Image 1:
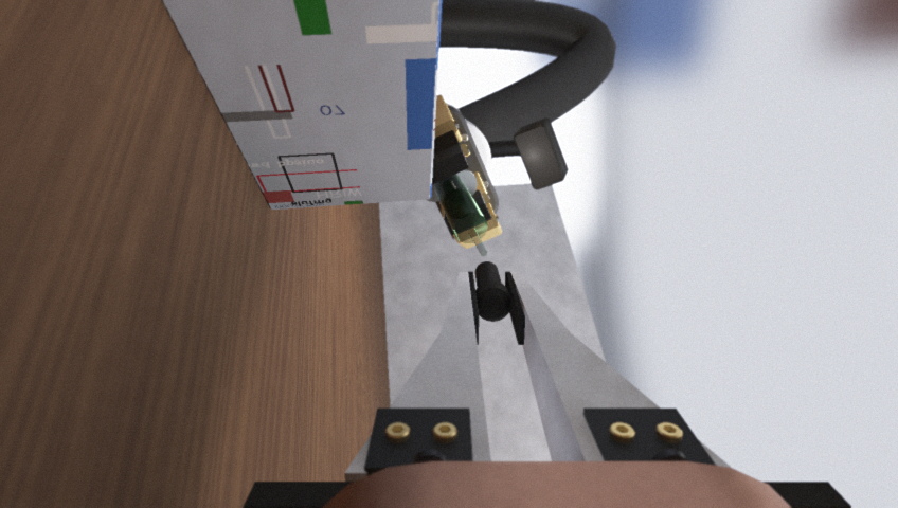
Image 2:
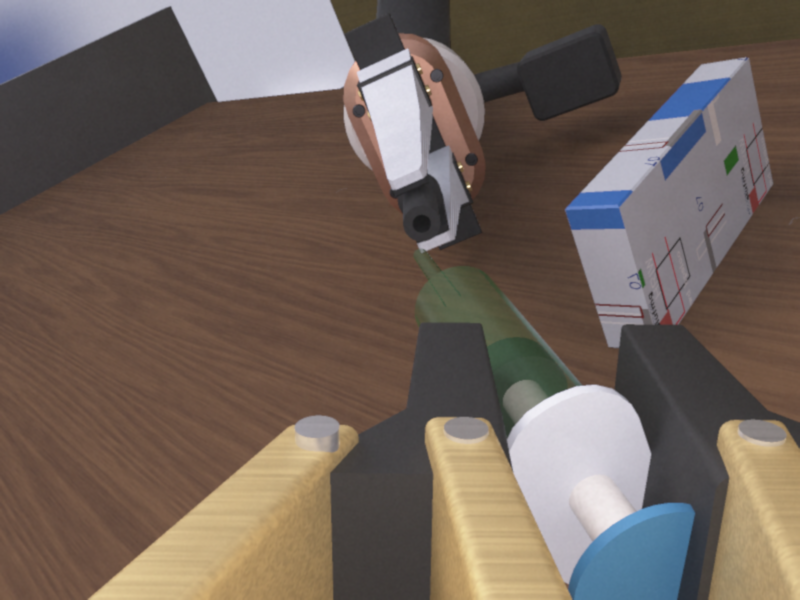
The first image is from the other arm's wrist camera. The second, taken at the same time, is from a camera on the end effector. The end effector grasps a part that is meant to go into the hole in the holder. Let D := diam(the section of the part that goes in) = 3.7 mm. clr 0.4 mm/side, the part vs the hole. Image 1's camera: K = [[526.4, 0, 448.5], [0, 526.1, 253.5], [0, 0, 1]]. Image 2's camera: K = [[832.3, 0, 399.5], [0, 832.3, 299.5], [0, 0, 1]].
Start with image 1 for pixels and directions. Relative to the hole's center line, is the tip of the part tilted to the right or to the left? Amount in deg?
Right, 9°
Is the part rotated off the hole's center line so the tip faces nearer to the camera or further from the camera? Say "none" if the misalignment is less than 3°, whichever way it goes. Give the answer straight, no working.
Further
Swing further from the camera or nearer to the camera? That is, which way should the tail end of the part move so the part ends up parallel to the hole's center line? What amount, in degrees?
Further, 14°
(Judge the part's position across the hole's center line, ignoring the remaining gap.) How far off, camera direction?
0.7 mm too far from the camera.
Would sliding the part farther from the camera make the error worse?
Yes
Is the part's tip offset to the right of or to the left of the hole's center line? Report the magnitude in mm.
Right, 0.5 mm
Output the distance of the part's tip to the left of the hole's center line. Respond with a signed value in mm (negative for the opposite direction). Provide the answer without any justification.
-0.5
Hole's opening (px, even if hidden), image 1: [486, 272]
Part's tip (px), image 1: [484, 253]
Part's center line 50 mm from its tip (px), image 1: [459, 206]
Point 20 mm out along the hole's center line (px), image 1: [483, 256]
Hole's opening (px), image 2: [421, 223]
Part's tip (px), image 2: [420, 254]
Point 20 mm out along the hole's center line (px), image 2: [423, 248]
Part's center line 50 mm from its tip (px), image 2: [508, 377]
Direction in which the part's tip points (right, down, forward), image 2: [-0.25, -0.43, 0.87]
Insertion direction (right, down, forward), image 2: [0.00, -0.35, 0.94]
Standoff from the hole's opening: 25.6 mm
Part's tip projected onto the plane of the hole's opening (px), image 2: [418, 222]
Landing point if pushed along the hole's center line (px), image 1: [488, 273]
